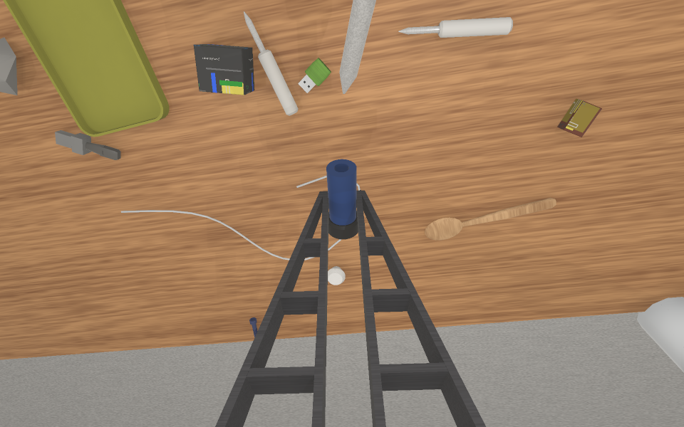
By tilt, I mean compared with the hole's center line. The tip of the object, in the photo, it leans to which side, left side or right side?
left
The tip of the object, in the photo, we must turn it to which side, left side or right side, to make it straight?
right
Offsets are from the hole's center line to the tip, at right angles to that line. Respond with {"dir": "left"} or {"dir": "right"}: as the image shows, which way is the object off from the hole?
{"dir": "right"}
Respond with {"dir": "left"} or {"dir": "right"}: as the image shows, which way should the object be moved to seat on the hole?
{"dir": "left"}
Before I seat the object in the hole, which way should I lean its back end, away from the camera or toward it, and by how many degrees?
Away from the camera, by 22.3 degrees.
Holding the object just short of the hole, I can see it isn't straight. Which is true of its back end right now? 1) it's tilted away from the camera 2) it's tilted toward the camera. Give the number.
2
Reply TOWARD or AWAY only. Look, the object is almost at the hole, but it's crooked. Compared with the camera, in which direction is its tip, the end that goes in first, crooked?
AWAY
